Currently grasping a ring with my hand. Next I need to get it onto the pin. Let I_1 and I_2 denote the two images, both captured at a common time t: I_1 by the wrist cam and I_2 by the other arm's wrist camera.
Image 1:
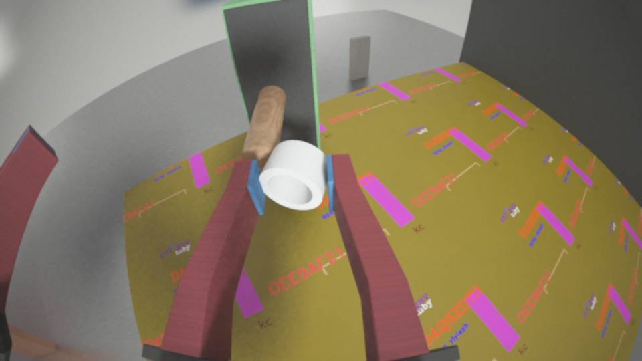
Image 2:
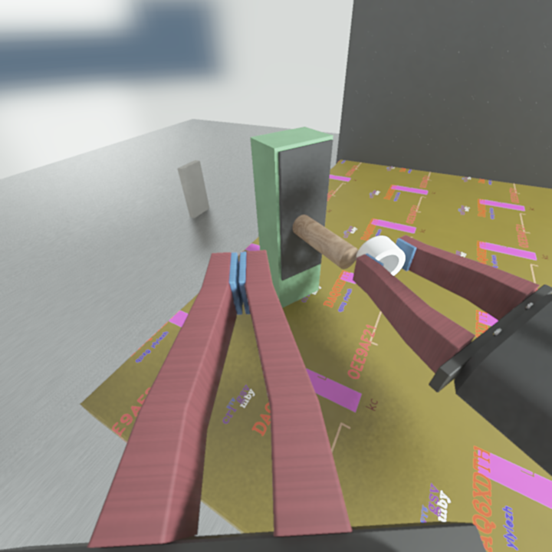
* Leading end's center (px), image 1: [301, 163]
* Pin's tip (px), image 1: [259, 159]
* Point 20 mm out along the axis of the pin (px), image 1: [254, 187]
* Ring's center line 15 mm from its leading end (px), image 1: [292, 184]
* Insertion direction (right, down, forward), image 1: [-0.05, -0.76, 0.65]
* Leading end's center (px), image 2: [373, 252]
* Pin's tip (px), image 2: [349, 258]
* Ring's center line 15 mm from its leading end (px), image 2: [383, 263]
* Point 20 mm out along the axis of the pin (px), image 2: [367, 271]
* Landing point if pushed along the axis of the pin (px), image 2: [369, 249]
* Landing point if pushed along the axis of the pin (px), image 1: [301, 156]
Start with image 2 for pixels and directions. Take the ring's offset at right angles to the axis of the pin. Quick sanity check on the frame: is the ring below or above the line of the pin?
Above
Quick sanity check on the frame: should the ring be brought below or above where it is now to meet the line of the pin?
Below
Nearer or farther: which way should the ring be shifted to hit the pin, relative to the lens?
Nearer
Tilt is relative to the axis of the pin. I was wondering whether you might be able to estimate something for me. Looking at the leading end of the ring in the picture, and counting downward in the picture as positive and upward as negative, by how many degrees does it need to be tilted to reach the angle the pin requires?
+11.6°
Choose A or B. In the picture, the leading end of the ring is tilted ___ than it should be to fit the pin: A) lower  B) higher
B
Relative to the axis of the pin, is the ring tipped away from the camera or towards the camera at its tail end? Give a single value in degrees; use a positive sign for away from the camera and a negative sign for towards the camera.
-11.4
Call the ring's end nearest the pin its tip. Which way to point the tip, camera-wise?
Toward the camera.
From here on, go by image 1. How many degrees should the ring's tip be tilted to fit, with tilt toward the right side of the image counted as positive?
-15.5°
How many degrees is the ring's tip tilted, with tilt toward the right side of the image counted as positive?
15.5°
